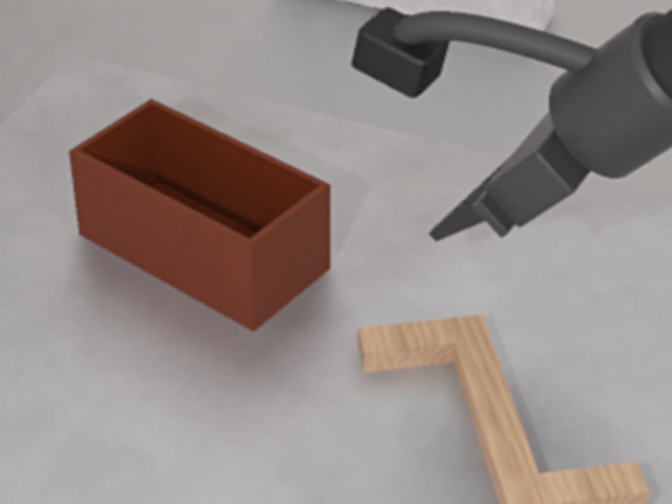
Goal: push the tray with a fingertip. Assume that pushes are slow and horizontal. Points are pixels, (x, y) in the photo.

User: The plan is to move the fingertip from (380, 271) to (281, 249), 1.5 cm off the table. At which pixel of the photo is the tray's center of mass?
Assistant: (200, 218)

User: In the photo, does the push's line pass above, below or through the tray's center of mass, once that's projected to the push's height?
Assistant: Through it

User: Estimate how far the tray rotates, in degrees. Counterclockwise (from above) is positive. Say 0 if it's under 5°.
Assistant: 0
